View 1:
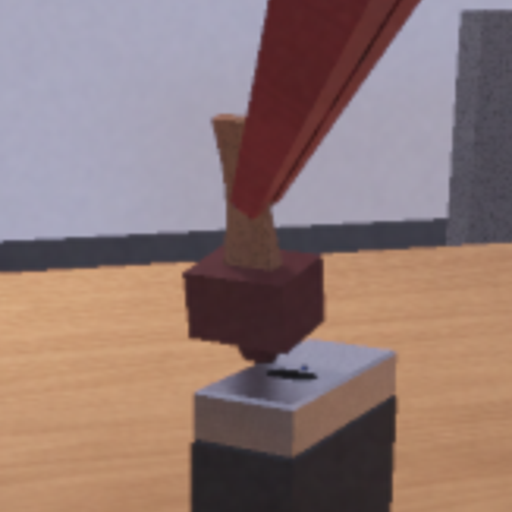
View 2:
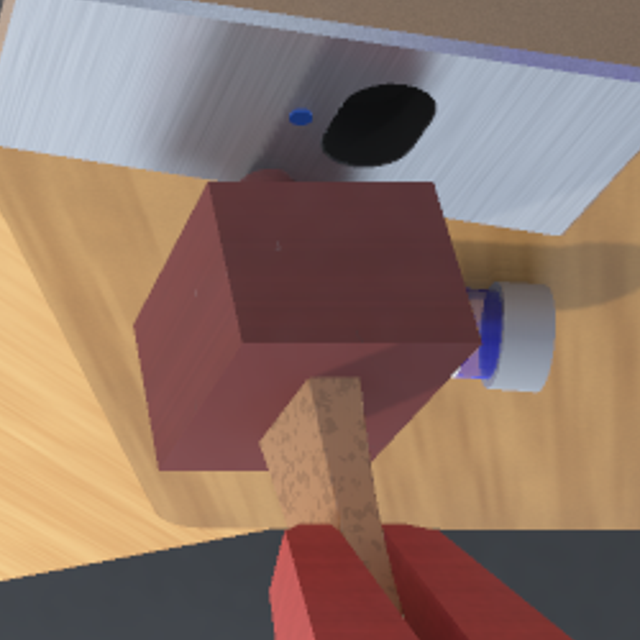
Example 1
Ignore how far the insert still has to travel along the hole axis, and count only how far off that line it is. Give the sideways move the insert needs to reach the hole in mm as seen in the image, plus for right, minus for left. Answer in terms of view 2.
+10.6 mm
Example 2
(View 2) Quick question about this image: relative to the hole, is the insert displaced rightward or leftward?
It's displaced leftward.
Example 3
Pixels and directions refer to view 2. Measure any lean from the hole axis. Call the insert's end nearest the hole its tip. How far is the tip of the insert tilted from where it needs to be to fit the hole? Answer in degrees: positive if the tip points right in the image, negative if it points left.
-11°
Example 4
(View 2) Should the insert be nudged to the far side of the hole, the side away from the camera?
No
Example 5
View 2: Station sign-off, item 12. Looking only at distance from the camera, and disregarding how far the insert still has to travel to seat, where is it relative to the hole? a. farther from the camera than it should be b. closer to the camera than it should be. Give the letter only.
a
